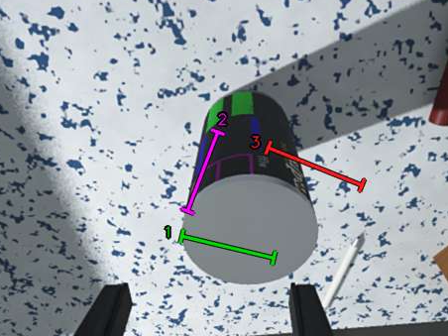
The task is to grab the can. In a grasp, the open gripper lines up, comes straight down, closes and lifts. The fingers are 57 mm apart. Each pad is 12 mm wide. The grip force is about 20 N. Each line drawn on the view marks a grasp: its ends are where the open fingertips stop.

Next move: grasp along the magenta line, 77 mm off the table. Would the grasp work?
No.
